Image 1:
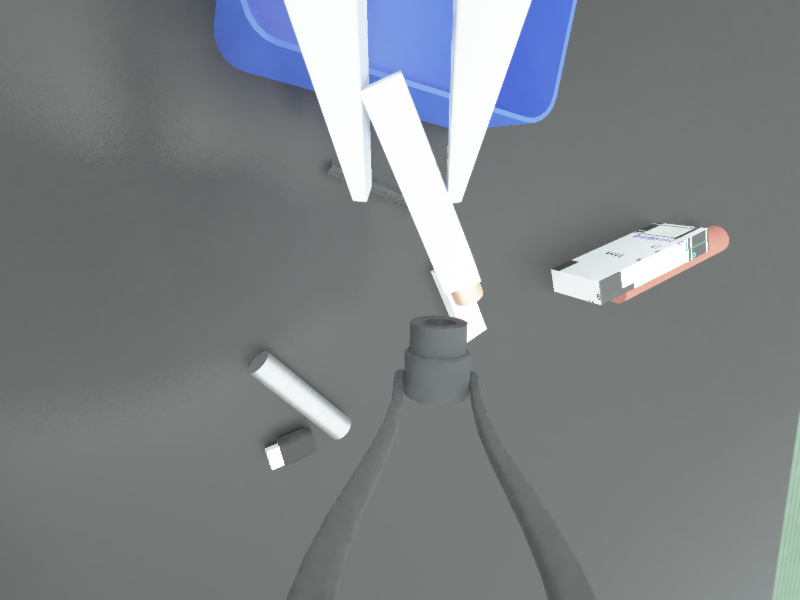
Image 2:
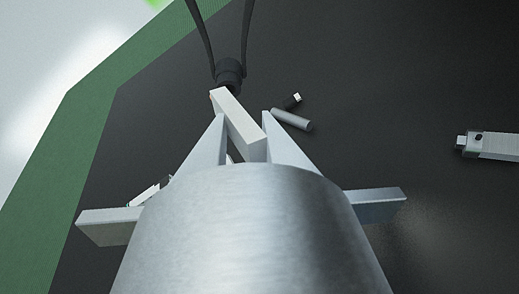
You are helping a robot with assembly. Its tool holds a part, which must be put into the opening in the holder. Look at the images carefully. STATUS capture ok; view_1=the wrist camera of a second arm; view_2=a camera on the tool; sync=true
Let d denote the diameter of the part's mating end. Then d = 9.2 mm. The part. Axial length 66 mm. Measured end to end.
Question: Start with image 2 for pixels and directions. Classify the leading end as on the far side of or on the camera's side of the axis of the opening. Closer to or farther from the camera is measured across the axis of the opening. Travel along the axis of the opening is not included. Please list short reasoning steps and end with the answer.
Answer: Image 2: leading end at [215, 95], opening at [228, 89]
Image 1: leading end at [469, 298], opening at [438, 321]
Let g be the gap along the axis, d the offset away from image 2's camera, and s the offset to the right in image 2
s ≈ -9.2 mm
In image 2 it looks 4.1 mm out along the axis: 0.7 g + 0.71 d + 0.03 s = 4.1
In image 1 it looks 7.6 mm out along the axis: 0.97 g + 0.22 d + 0.03 s = 7.6
Solving: g = 8.7 mm, d = -2.4 mm
Final answer: camera's side
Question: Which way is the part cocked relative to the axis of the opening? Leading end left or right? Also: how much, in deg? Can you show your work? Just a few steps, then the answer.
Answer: Leading end at [215, 95]
50 mm back along its center line: [245, 136]
If it were straight, that would be at [213, 158]
The difference has a component of 31.4 px right
At about 1.78 px/mm, that's 31.4 / 1.78 = 17.6 mm
Its rear end leans asin(17.6 / 50) = 21° that way, so its leading end points left
Final answer: left, 21°
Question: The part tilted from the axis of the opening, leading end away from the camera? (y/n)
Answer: yes
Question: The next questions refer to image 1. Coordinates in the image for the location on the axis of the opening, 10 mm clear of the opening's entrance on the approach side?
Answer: [440, 290]
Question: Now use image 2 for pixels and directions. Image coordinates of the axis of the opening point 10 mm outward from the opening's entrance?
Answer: [228, 100]
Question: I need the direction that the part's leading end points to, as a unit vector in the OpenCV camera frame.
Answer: [-0.46, -0.60, 0.65]
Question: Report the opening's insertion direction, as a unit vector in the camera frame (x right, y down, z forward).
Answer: [-0.07, -0.86, 0.51]
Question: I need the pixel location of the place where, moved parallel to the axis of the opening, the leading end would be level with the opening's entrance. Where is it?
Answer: [216, 86]
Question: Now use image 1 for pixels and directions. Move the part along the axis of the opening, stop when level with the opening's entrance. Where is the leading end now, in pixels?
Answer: [467, 325]
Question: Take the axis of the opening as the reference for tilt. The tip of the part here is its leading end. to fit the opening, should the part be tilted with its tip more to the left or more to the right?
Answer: left
